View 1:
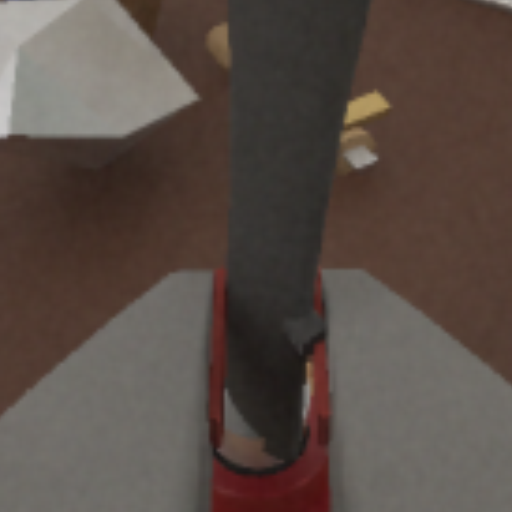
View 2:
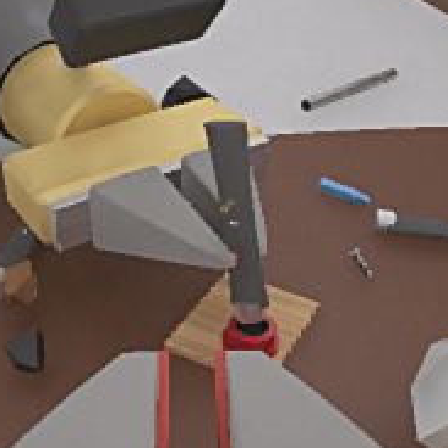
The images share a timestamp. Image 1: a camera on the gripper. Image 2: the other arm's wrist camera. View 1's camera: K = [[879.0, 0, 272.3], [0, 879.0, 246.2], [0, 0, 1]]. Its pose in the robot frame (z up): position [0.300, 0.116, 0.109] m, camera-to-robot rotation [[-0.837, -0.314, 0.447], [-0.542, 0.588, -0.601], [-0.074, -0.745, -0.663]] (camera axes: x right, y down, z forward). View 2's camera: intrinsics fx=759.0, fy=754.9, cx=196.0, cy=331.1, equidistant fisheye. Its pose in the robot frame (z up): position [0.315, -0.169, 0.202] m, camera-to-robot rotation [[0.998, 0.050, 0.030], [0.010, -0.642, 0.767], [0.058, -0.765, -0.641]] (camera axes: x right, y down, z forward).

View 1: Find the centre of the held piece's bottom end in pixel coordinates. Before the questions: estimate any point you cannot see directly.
x=256, y=424

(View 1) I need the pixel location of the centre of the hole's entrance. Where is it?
x=259, y=433

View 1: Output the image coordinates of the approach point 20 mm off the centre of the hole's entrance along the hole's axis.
x=244, y=330

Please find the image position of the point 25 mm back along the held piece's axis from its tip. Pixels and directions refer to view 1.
x=265, y=318

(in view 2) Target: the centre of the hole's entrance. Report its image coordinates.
x=252, y=325

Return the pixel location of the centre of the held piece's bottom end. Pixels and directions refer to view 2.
x=251, y=315

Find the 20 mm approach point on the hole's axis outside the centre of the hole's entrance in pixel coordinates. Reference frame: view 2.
x=258, y=284

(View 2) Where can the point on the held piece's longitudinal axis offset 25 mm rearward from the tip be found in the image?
x=244, y=260

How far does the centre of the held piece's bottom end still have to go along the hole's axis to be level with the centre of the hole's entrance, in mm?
4 mm

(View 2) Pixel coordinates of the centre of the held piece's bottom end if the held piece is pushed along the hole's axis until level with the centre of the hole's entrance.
x=250, y=323

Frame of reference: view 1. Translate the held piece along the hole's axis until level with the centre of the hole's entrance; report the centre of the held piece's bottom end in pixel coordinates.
x=259, y=442

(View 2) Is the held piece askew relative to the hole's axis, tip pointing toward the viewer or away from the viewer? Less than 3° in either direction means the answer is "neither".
toward

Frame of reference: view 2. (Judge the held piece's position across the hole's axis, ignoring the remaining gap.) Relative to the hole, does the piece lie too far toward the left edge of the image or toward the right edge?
It lies too far toward the left edge.

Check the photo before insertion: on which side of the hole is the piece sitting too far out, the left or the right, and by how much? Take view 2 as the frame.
The left, 1 mm

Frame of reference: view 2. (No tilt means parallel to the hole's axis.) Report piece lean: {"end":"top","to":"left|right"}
{"end":"top","to":"left"}

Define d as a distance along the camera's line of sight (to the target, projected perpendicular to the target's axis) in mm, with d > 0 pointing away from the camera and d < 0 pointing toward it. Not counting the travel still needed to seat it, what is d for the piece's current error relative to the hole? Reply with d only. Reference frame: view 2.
1

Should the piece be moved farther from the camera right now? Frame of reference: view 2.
No
